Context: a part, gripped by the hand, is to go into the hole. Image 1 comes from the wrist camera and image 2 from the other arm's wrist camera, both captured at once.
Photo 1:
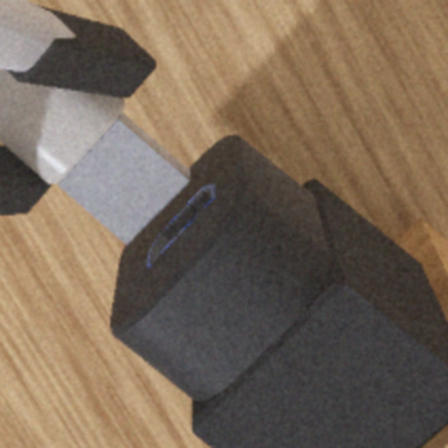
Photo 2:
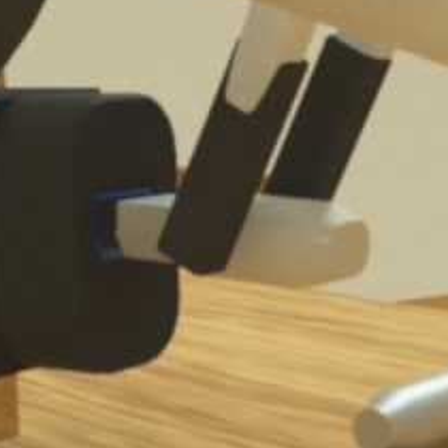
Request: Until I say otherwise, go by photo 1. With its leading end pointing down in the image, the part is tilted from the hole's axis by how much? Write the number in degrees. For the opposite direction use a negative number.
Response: 2
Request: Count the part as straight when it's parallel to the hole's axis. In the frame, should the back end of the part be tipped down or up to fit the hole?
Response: down
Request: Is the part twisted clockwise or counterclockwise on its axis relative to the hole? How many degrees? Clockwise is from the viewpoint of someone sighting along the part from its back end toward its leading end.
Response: 0 deg
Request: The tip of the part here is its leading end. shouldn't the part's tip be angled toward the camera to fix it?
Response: no
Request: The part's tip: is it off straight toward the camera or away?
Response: Toward, by 2°.
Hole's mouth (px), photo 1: [180, 221]
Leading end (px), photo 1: [159, 204]
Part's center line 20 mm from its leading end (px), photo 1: [59, 118]
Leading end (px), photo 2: [142, 225]
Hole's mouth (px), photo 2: [122, 224]
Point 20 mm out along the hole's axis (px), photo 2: [226, 229]
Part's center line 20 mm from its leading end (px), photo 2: [246, 237]
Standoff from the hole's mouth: 4.0 mm
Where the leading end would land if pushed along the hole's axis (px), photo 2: [122, 224]
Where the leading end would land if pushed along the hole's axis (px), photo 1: [180, 221]
